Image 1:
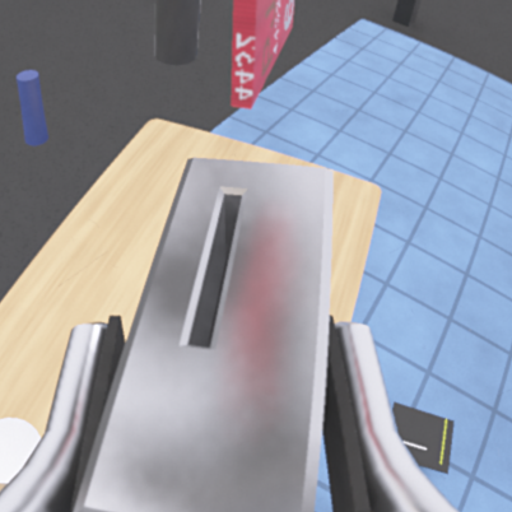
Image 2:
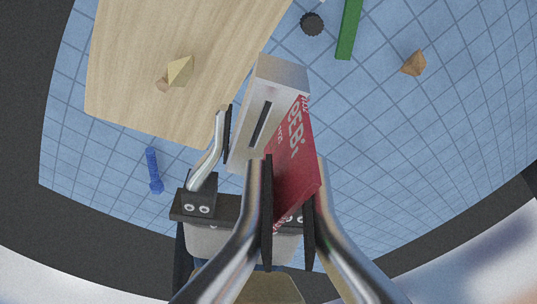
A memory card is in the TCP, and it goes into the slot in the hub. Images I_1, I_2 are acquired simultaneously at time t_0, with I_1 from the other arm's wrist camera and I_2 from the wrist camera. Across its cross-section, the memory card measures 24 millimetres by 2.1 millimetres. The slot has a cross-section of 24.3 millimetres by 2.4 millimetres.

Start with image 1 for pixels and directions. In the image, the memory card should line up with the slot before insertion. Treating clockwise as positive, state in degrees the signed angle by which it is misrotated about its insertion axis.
+7°

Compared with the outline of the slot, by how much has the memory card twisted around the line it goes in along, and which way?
Clockwise, 7°.

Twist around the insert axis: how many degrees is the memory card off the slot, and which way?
7°, clockwise

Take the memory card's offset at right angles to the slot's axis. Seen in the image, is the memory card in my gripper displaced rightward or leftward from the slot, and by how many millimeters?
Rightward, 5.8 mm

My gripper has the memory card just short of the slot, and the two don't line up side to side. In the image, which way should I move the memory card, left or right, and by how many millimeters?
Left, 5.8 mm

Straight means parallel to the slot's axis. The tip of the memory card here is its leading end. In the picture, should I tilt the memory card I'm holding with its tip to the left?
No

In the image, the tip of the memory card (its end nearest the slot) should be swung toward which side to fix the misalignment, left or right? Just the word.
right

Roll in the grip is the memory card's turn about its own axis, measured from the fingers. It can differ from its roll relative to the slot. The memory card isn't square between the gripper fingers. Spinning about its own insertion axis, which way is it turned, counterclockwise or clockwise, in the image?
clockwise

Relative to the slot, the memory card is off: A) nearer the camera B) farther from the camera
B
